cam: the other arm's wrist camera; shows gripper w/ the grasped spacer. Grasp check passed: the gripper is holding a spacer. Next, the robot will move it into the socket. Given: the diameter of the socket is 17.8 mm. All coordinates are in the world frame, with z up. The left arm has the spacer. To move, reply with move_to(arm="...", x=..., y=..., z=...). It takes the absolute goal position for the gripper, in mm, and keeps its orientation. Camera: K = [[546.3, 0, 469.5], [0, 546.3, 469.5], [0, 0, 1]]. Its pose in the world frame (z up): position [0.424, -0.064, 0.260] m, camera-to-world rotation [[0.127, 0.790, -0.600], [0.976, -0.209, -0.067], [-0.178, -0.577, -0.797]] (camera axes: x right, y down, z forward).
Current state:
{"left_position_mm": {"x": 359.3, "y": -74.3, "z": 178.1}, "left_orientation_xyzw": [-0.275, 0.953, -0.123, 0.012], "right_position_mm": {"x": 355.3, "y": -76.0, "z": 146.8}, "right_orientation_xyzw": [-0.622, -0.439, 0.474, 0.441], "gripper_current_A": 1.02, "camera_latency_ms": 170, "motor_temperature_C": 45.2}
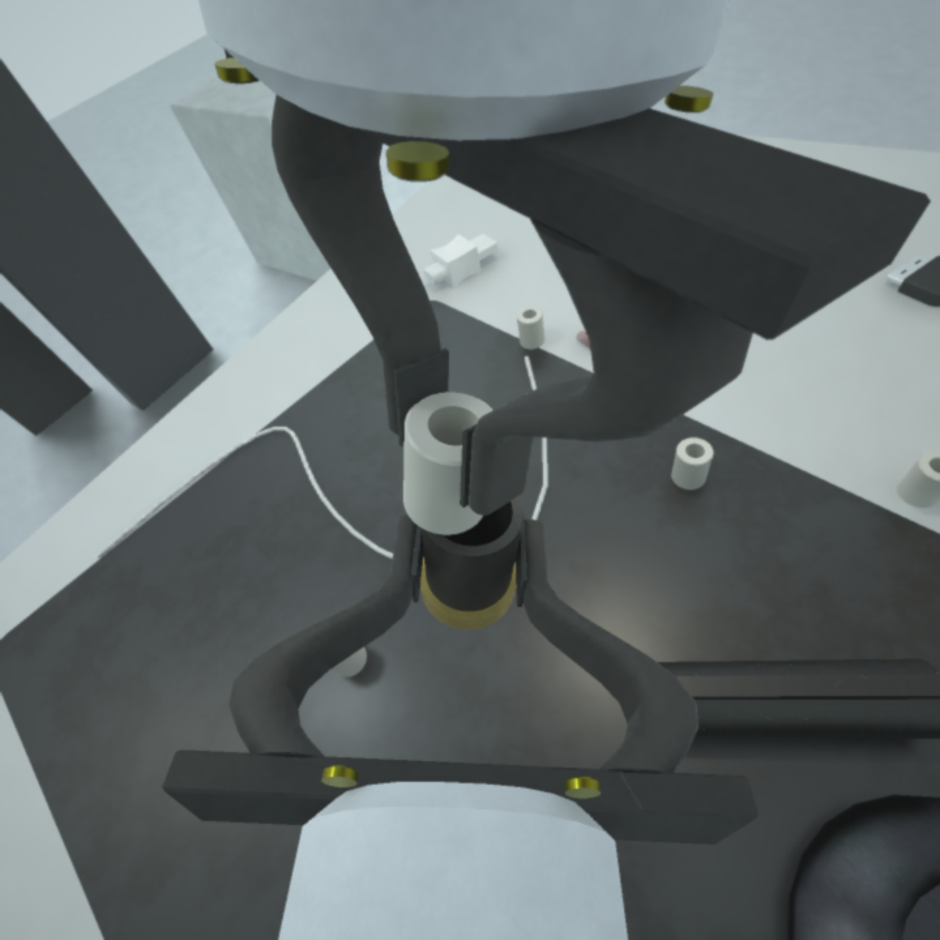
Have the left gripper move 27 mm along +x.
move_to(arm="left", x=386.3, y=-74.3, z=178.1)

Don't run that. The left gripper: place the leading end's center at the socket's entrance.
move_to(arm="left", x=360.0, y=-69.6, z=172.6)
